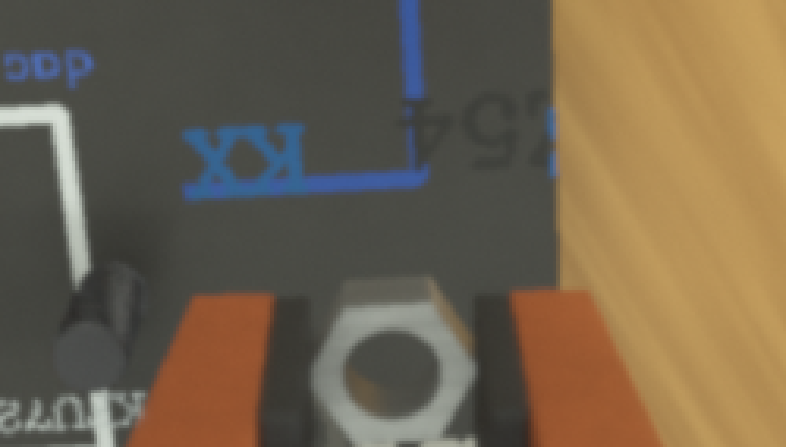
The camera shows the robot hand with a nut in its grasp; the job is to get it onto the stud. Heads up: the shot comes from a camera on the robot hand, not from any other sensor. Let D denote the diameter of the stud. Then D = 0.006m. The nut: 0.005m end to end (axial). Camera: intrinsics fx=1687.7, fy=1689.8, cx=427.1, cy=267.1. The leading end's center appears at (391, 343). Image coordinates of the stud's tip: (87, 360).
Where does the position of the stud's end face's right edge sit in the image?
(126, 367)

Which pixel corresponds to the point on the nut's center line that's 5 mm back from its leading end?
(392, 374)

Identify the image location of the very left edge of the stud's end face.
(49, 353)

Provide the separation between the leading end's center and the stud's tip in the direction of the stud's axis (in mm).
12.6 mm

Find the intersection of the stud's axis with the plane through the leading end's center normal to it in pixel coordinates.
(57, 437)

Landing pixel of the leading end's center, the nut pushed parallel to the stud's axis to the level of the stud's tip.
(390, 273)

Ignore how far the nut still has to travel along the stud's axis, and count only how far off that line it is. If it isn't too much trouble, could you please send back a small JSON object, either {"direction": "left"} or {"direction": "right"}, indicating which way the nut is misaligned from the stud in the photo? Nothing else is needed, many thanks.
{"direction": "right"}

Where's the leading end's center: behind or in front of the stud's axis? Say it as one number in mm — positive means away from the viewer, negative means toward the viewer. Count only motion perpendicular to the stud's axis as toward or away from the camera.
-11.7

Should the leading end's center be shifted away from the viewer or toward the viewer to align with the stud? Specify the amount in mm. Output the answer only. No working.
Away, 11.7 mm

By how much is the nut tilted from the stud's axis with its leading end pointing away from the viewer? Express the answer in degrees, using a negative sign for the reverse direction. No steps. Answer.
0.6
